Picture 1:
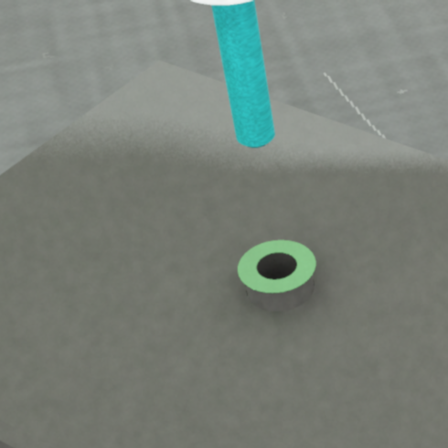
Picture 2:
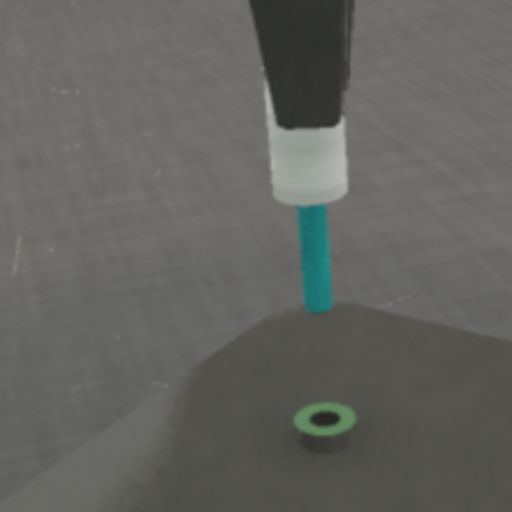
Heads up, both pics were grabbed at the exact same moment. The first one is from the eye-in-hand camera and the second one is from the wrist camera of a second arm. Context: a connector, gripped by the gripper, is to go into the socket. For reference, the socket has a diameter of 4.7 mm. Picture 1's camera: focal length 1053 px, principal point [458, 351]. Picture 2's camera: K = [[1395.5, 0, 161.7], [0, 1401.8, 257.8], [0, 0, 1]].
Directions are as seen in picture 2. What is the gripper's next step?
It's lined up and straight, so push it straight in.

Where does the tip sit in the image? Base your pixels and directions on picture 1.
[256, 140]

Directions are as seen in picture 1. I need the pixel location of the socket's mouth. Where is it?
[276, 266]

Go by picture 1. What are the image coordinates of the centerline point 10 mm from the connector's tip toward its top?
[241, 54]

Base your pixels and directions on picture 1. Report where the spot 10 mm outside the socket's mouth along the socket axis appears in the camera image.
[265, 198]

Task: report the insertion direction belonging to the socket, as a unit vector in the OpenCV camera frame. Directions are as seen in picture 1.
[0.00, 0.68, 0.73]

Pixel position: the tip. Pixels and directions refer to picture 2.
[318, 309]

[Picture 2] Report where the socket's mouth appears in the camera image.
[325, 419]

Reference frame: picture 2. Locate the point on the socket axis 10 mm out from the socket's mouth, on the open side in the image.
[320, 359]

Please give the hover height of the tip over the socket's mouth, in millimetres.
17.9

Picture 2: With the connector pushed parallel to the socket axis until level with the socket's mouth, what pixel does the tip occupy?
[326, 418]

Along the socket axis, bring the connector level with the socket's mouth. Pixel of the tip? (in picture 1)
[277, 267]
